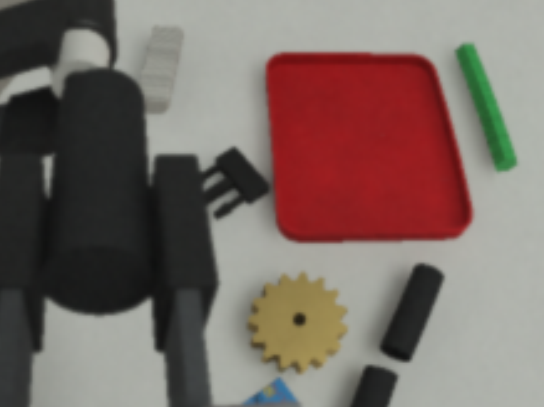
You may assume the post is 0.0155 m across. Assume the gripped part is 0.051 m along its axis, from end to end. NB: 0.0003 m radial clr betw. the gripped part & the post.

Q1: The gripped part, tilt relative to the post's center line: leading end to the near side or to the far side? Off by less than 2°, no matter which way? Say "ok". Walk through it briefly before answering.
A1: If it were straight, the gripped part would be seen about 38° from end-on
It's seen about 35° from end-on
Its rear end leans 38 - 35 = 3° to the near side, so its leading end points to the far side
Answer: far side
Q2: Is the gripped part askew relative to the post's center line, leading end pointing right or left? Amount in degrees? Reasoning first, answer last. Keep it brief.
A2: Leading end at [102, 102]
50 mm back along its center line: [97, 277]
If it were straight, that would be at [105, 286]
The difference has a component of 8.2 px left
At about 5.92 px/mm, that's 8.2 / 5.92 = 1.4 mm
Its rear end leans asin(1.4 / 50) = 2° that way, so its leading end points right
Answer: 2° right
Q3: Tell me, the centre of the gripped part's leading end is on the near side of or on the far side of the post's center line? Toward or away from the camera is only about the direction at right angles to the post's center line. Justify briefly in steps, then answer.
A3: Leading end at [102, 102], post at [78, 105]
Gap along the axis ≈ 2.3 mm
Pushed straight on, it lands at [102, 96]
Its miss has a component of 9.2 px to the near side
Scale that way ≈ 3.33 px/mm
Offset = 9.2 / 3.33 = 2.8 mm
Answer: near side
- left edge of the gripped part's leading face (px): [60, 101]
